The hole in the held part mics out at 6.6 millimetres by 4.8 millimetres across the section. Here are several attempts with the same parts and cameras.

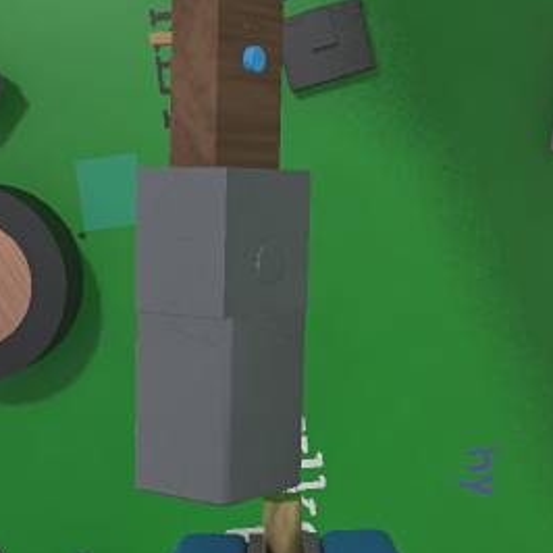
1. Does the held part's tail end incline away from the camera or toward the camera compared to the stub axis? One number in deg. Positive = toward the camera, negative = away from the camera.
+1.1
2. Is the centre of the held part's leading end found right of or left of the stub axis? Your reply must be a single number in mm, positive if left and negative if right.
+7
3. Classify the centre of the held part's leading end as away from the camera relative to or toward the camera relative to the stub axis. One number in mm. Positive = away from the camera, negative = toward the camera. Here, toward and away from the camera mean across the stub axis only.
-3
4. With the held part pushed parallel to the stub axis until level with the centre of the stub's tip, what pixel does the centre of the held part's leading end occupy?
(219, 504)
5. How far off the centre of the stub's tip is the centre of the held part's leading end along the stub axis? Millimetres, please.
2 mm

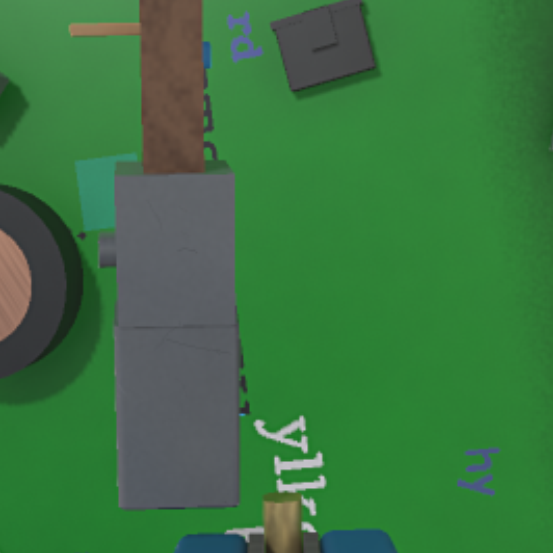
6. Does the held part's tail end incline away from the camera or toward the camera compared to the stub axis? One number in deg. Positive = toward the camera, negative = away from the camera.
+7.3
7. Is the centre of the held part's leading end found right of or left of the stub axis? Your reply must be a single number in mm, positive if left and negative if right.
+12
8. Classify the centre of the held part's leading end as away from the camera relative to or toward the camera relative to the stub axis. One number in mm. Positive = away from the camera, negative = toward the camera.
-4
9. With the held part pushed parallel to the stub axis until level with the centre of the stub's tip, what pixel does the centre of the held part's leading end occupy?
(178, 508)
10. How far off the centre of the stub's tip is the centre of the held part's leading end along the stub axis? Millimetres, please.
2 mm

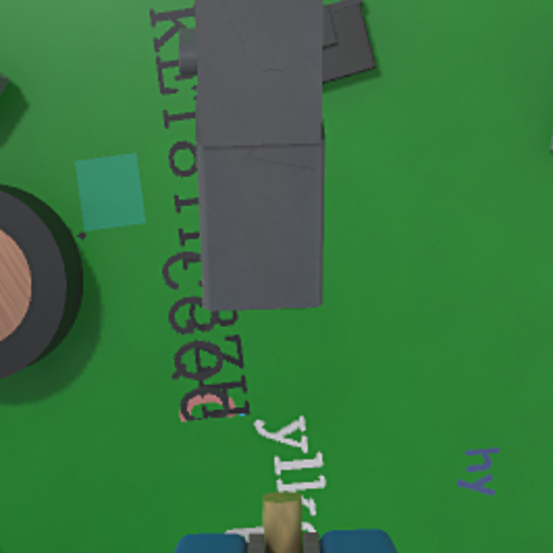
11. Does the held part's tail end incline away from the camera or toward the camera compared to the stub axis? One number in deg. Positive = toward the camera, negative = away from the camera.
+29.1
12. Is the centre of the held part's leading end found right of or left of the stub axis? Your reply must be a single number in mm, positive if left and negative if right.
+2
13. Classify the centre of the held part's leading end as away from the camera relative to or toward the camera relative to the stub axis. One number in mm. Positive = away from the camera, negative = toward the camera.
+1
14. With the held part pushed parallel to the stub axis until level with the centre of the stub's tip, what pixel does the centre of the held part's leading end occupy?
(268, 495)
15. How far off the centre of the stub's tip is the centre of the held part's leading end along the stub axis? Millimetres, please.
25 mm

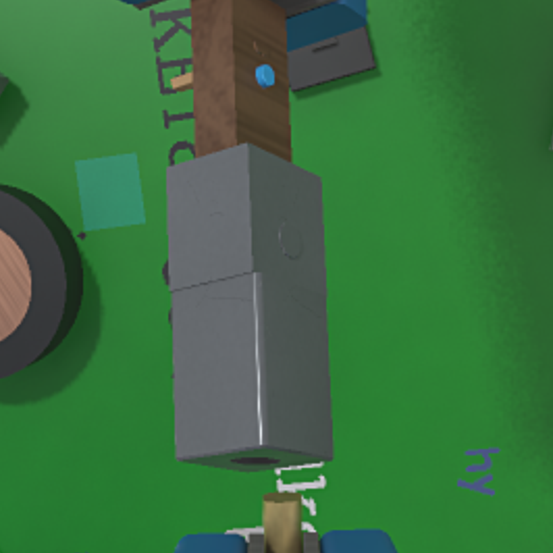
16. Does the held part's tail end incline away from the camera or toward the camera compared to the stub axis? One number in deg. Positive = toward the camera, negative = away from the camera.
-18.7
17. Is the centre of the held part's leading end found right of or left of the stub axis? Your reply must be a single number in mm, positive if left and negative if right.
+3
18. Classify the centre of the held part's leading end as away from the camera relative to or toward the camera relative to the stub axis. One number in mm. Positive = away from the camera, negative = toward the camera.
+3
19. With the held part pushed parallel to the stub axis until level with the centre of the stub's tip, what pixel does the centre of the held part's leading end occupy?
(256, 492)
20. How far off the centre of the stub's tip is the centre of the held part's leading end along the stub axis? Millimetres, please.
4 mm

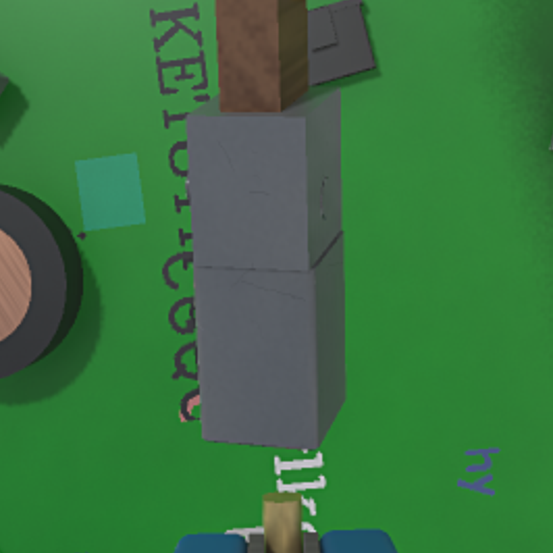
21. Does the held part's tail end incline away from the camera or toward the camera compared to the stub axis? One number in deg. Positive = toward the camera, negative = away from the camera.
+15.2
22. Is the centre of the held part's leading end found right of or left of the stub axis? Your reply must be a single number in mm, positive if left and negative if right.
0
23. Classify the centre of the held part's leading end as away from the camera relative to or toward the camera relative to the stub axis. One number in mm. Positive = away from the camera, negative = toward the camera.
-3
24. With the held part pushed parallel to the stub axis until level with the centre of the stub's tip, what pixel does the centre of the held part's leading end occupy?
(278, 503)
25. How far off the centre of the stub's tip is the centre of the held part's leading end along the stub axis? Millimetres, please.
9 mm

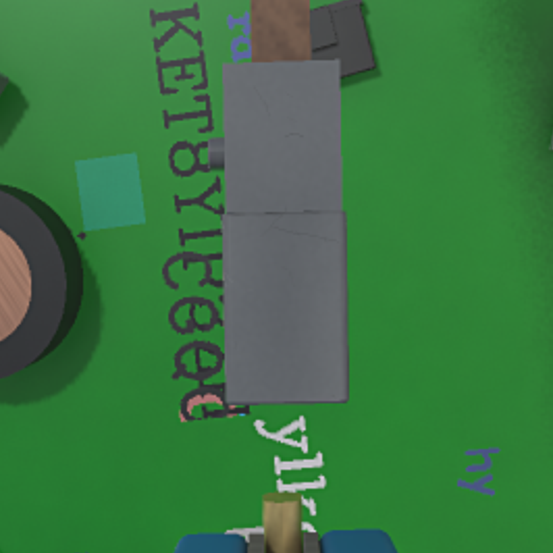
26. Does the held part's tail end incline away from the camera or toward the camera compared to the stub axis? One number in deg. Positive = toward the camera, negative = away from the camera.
-3.3
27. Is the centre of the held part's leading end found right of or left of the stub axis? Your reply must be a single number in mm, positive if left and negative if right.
-1
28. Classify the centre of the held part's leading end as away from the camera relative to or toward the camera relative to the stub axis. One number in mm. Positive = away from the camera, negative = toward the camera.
-4
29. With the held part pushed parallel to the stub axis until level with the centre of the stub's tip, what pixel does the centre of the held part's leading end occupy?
(290, 504)
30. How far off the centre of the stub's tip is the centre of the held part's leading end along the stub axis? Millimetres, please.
12 mm
